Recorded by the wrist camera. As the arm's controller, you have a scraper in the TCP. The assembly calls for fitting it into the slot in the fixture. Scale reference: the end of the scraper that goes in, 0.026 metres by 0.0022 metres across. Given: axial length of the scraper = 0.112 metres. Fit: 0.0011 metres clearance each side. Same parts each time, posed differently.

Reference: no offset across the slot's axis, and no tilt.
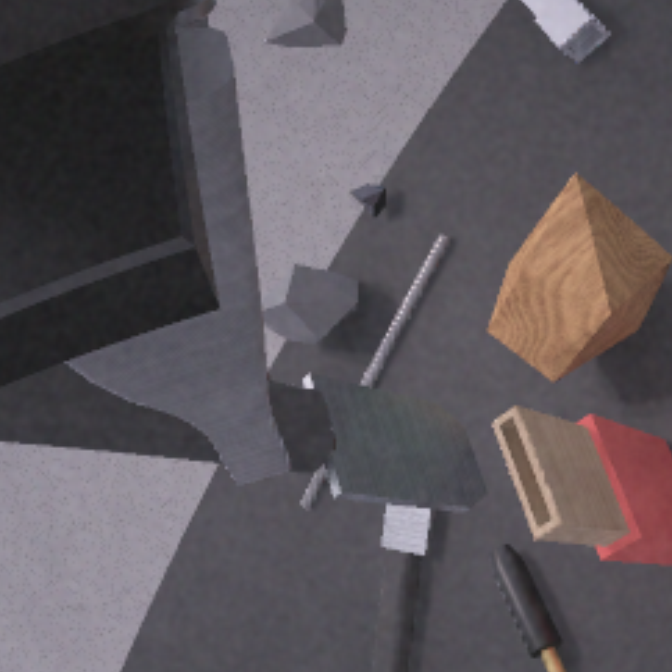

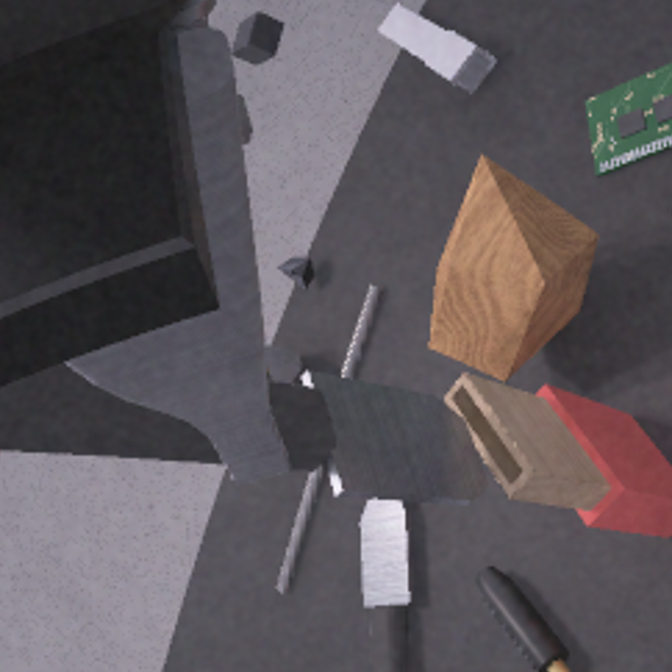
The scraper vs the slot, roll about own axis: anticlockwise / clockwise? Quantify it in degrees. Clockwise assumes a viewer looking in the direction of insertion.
14° clockwise

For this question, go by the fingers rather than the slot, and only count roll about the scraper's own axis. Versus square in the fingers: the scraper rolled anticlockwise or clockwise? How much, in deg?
0°
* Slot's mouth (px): (485, 432)

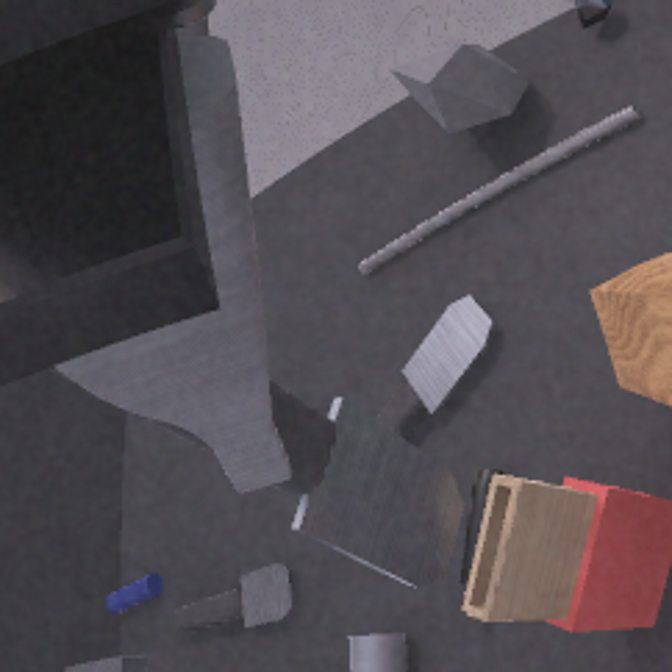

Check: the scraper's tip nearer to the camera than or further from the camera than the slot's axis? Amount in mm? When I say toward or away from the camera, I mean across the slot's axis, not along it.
3 mm further

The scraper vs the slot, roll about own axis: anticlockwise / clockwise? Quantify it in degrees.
13° anticlockwise

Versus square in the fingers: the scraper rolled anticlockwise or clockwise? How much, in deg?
30° clockwise

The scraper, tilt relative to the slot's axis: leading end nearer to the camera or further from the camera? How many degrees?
4° further
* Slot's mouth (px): (490, 547)
